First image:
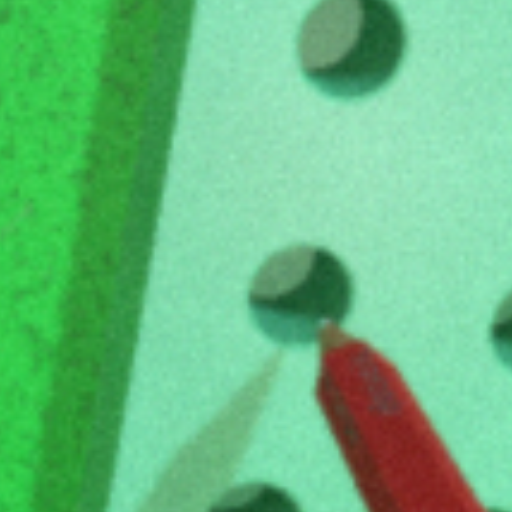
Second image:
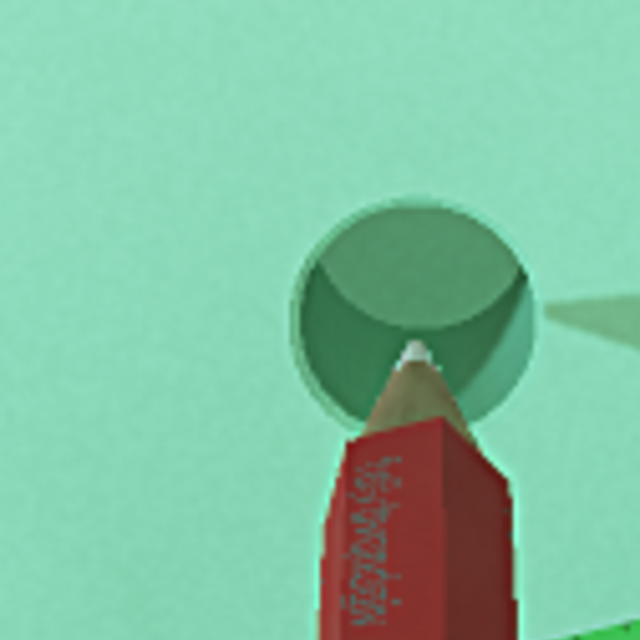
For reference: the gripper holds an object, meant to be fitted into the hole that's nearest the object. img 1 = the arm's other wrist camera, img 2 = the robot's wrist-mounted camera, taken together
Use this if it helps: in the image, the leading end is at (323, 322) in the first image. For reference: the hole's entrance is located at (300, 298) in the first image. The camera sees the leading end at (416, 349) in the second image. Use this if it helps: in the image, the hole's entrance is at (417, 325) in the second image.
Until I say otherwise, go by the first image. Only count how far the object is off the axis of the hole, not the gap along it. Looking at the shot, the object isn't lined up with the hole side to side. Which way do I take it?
Left
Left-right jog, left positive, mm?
1.0 mm
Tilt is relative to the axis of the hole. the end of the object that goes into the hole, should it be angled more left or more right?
left
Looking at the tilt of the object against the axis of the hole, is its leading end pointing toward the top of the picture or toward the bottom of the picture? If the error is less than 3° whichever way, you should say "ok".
ok
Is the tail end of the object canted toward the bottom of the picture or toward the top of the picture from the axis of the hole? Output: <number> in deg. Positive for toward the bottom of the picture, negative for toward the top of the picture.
-1
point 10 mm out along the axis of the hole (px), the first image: (317, 322)
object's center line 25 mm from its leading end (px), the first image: (359, 388)
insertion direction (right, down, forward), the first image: [-0.08, -0.30, 0.95]
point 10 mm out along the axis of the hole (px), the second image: (415, 377)
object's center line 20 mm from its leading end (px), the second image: (416, 490)
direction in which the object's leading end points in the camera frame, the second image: [0.00, -0.51, 0.86]
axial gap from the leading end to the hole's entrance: 8.6 mm
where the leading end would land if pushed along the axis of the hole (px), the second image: (418, 304)
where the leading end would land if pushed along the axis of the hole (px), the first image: (308, 301)
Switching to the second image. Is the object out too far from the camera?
No
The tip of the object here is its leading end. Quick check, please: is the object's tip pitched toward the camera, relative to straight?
Yes
